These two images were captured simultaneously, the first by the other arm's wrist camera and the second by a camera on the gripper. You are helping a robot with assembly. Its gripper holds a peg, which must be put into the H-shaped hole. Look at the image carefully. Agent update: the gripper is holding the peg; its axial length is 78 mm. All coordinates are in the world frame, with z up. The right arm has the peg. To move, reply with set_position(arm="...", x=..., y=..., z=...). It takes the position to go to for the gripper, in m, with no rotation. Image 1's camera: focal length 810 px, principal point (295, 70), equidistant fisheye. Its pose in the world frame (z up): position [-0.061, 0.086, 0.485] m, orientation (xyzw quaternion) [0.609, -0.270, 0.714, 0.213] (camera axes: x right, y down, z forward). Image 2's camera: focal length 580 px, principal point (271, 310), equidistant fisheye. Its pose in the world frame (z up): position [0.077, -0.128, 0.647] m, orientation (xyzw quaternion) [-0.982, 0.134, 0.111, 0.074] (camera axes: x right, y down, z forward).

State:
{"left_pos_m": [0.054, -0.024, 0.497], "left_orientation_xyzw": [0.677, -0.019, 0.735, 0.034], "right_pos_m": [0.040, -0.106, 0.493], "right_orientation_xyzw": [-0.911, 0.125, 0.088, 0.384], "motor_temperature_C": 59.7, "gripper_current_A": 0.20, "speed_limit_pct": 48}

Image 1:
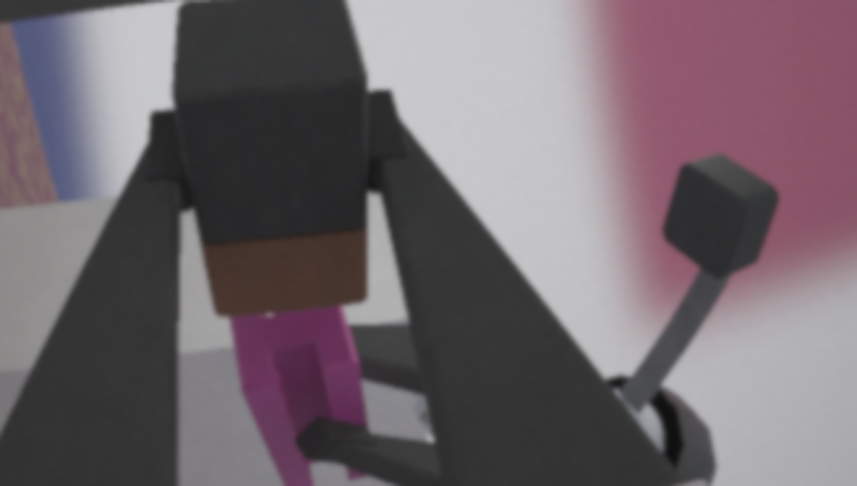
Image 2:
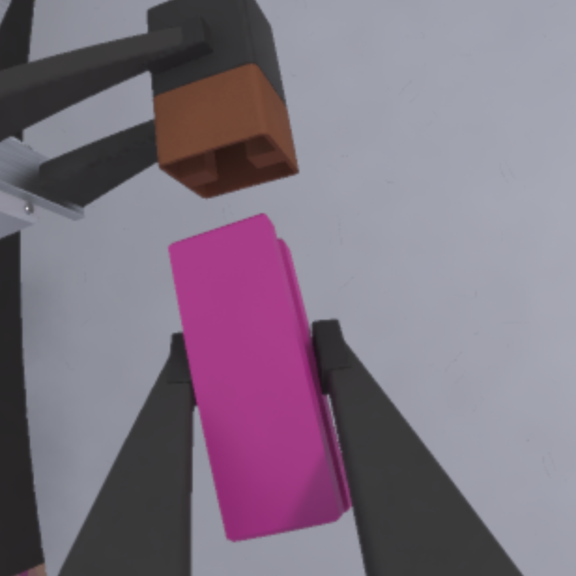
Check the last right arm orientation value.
[-0.911, 0.125, 0.088, 0.384]
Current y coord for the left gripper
-0.024
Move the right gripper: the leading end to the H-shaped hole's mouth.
set_position(arm="right", x=0.046, y=-0.085, z=0.494)
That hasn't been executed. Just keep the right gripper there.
set_position(arm="right", x=0.040, y=-0.106, z=0.493)
